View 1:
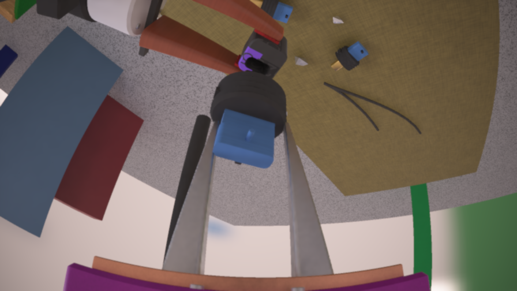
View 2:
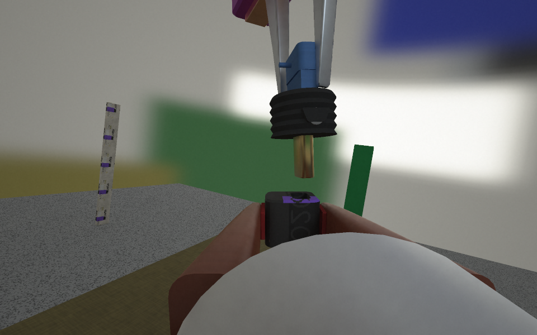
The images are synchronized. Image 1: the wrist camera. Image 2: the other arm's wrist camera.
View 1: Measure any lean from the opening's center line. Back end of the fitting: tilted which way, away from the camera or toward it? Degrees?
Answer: Toward the camera, 2°
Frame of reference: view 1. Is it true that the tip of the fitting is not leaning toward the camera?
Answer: Yes
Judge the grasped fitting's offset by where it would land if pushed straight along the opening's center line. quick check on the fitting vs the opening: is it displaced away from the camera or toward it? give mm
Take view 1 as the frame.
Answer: away from the camera, 2 mm
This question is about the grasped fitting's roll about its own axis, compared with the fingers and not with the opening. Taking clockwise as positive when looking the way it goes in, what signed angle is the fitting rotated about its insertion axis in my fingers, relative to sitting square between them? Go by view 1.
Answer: 17°
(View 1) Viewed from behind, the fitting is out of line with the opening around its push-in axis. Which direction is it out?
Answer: Counterclockwise
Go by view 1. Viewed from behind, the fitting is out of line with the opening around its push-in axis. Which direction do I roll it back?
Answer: Clockwise
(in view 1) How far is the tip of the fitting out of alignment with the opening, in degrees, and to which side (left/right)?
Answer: 2 degrees, left
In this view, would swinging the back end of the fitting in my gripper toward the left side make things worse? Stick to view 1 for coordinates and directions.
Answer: No
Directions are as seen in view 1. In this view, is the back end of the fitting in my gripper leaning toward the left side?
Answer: No
